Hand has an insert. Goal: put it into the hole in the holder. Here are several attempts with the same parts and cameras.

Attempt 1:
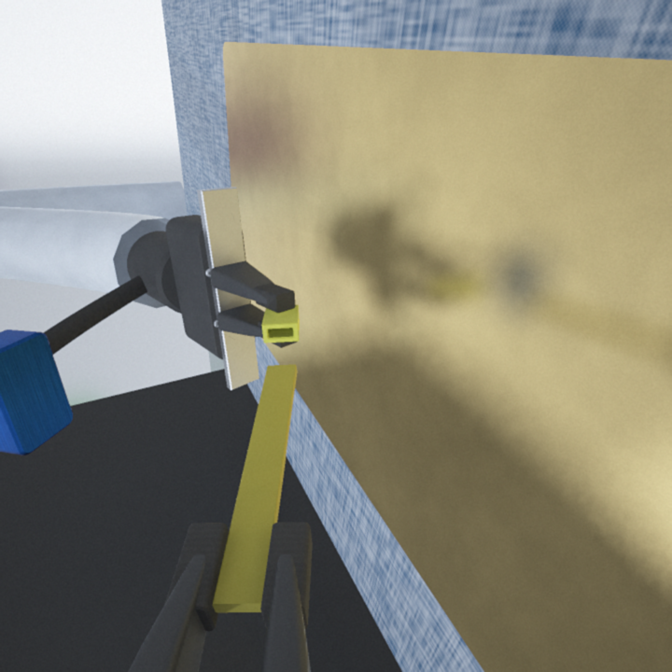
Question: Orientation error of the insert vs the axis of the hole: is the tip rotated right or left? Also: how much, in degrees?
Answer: right, 3.0 degrees
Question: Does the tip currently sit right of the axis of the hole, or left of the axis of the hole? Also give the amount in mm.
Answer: right, 3 mm
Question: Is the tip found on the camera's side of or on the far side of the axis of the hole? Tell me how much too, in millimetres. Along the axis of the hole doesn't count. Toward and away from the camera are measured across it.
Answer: far side, 1 mm
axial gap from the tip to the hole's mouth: 36 mm

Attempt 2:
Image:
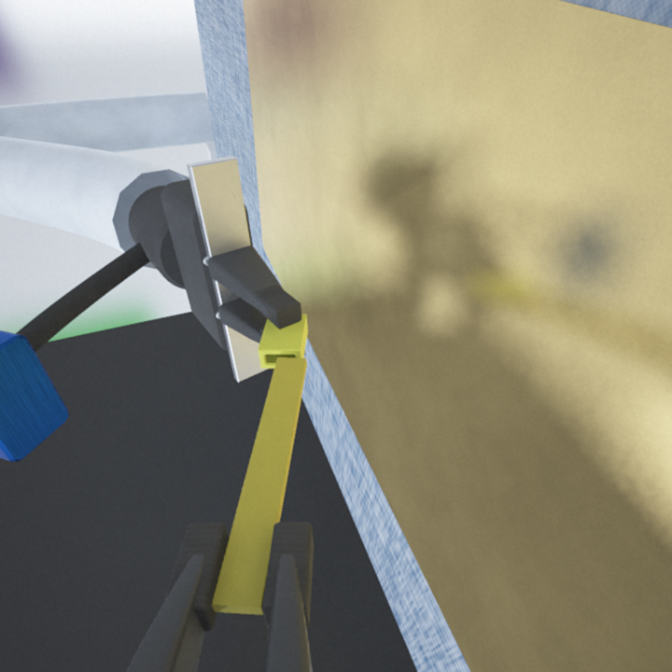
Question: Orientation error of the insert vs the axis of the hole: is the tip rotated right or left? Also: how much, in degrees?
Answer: right, 1.2 degrees
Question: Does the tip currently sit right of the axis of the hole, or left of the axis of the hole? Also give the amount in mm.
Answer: right, 5 mm
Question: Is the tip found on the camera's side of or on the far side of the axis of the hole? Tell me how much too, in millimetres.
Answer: camera's side, 1 mm
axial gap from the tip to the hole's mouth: 1 mm

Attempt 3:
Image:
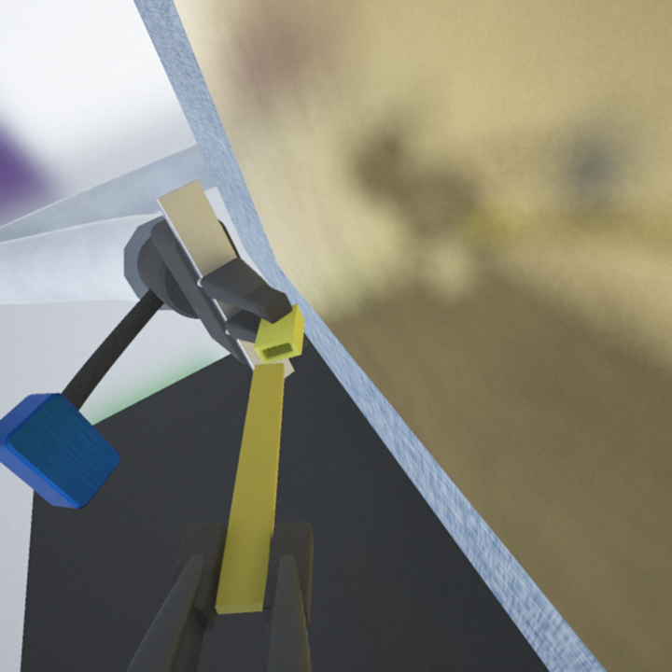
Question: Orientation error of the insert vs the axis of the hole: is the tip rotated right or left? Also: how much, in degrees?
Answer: left, 2.9 degrees
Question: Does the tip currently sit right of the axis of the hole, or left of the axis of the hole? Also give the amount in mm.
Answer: left, 2 mm
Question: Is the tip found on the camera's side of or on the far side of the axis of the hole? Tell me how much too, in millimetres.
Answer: far side, 5 mm
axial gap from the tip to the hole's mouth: 6 mm
